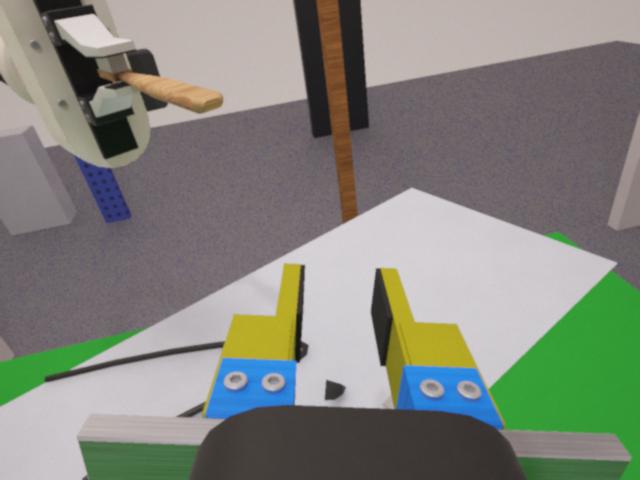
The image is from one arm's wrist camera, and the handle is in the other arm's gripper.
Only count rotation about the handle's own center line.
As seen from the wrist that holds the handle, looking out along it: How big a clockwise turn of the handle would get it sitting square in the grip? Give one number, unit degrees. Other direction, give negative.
0

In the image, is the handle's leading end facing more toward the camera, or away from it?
Toward
